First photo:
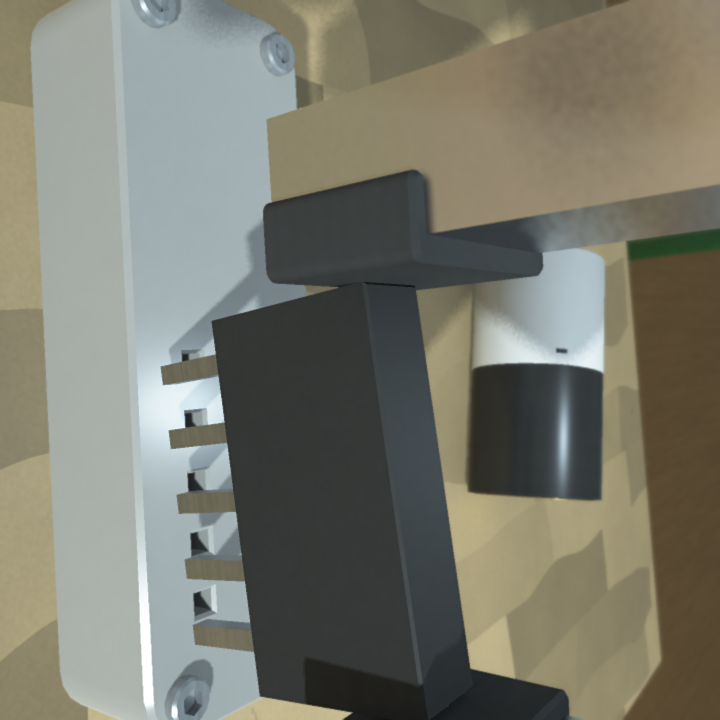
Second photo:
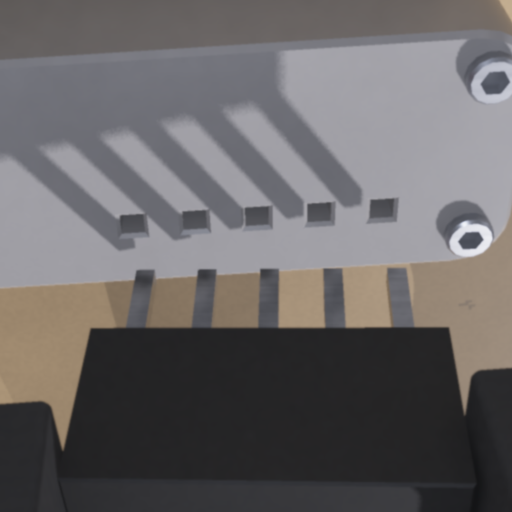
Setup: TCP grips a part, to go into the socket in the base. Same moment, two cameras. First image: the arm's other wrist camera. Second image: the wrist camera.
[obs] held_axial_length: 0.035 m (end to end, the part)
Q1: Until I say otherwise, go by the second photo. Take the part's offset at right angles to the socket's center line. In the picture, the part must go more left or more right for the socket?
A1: More left
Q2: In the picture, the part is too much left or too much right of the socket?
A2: Too much right
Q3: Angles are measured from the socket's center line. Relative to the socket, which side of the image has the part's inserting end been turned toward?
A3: Right
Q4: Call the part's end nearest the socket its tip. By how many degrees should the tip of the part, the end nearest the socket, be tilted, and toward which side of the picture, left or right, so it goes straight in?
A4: 6° to the left
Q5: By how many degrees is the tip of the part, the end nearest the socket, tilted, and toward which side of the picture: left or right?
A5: 6° to the right
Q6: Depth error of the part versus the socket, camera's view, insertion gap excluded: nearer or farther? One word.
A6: farther
